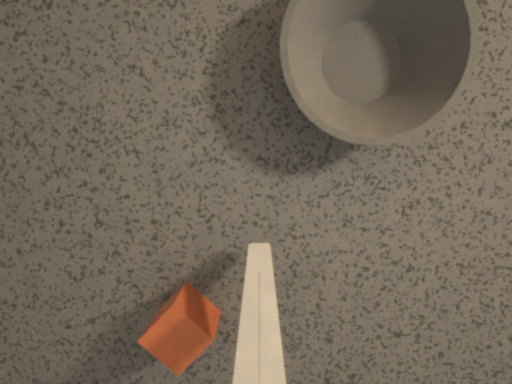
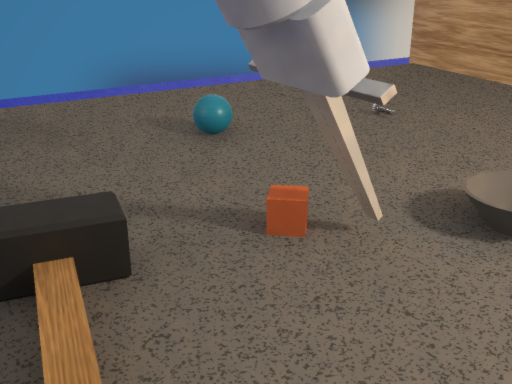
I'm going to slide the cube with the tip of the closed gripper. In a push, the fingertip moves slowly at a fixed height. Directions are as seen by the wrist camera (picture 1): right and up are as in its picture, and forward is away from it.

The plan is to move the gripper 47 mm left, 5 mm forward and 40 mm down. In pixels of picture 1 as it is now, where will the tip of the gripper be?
(173, 315)

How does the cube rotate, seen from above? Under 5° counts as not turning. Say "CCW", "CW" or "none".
CCW
